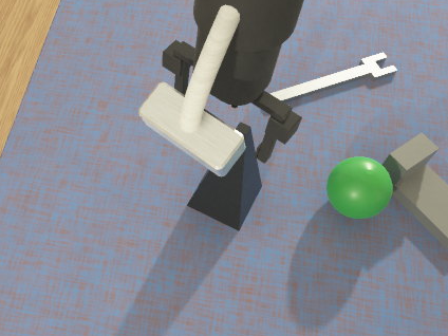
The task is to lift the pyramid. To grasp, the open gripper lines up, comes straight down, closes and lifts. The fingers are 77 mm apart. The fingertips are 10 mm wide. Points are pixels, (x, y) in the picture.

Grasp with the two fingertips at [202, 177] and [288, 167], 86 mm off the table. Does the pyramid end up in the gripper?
No
